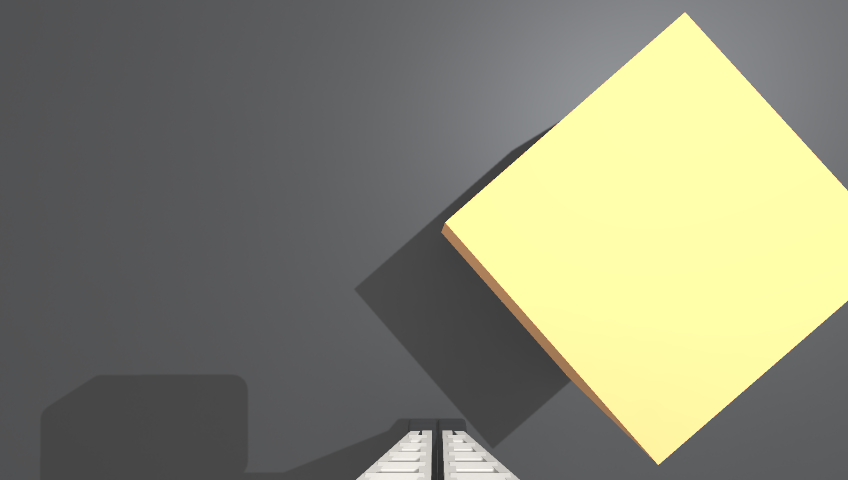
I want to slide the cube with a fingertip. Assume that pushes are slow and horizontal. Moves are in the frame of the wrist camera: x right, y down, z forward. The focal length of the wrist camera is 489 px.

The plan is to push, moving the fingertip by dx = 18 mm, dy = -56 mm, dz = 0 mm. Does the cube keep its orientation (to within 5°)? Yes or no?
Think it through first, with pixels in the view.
The push goes from (437, 432) to (500, 241).
In the view, it goes mostly up.
The center of mass is at (613, 239). Projected to the push's height, it's at (587, 240).
The push's line passes left of the center of mass.
Pushing up, left of the center of mass, turns it clockwise.
Answer: No
